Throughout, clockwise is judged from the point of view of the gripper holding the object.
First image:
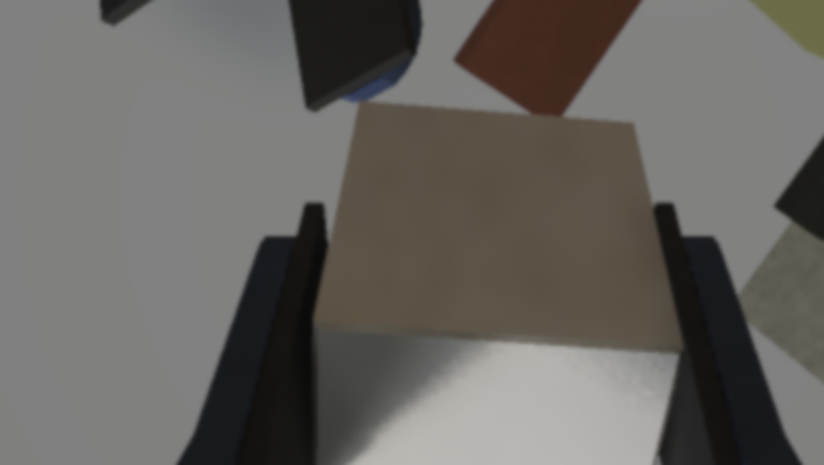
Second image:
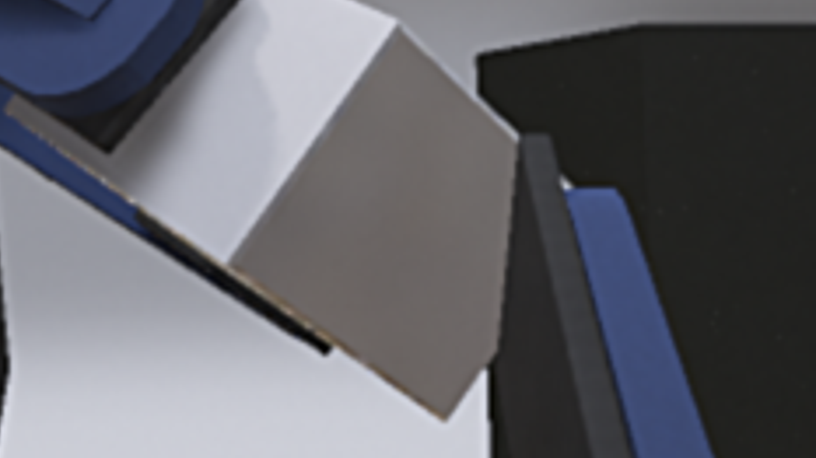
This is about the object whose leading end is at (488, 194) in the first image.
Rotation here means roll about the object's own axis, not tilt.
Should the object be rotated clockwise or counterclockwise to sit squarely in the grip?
counterclockwise
